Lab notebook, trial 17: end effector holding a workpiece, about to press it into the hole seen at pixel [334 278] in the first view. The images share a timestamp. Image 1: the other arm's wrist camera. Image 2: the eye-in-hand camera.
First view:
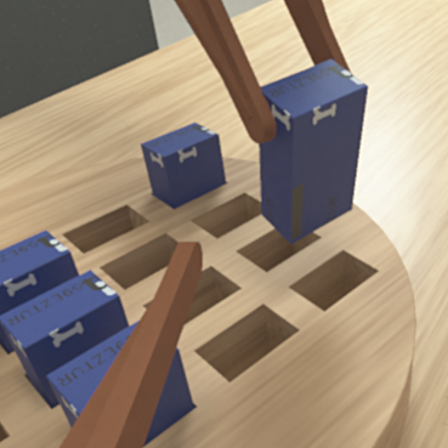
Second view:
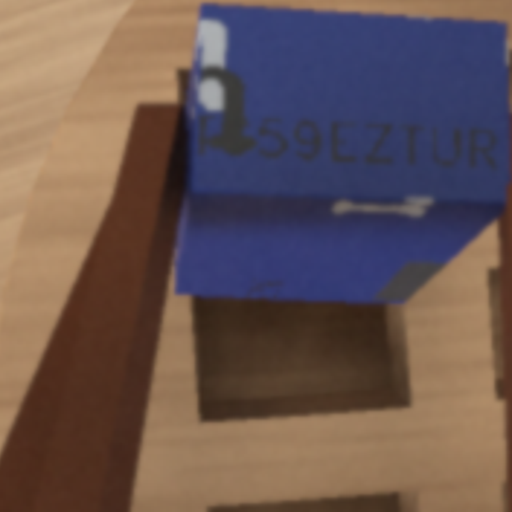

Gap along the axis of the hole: 0.0243 m
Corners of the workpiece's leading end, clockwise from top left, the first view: (261, 215), (322, 183), (352, 210), (290, 245)
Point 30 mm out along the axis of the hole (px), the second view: (294, 111)
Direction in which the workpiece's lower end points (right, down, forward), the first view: [-0.09, 0.67, 0.74]
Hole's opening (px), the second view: (286, 129)
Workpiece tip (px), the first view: (307, 212)
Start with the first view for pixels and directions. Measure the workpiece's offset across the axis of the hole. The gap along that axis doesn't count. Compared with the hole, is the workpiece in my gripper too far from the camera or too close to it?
It's too far from the camera.
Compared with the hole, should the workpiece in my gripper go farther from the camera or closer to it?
It should go closer to the camera.
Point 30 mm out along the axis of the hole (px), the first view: (333, 217)
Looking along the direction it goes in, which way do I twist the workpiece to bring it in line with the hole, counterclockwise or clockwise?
Twist it 6° counterclockwise.
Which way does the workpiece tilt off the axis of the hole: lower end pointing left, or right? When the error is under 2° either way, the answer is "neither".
Left
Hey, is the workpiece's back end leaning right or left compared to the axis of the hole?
Right
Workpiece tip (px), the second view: (291, 230)
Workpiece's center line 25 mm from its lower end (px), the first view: (309, 164)
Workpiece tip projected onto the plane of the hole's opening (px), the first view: (310, 260)
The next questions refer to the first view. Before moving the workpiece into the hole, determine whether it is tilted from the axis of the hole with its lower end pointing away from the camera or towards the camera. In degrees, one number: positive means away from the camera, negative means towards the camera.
11
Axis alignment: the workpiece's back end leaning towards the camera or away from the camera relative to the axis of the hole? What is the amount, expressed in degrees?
11° towards
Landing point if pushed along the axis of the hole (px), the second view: (284, 231)
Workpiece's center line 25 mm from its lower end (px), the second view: (314, 185)
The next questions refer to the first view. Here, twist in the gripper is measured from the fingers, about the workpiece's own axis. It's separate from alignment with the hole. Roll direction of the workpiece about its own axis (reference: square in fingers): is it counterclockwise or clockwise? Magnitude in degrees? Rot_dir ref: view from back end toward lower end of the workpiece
1° counterclockwise
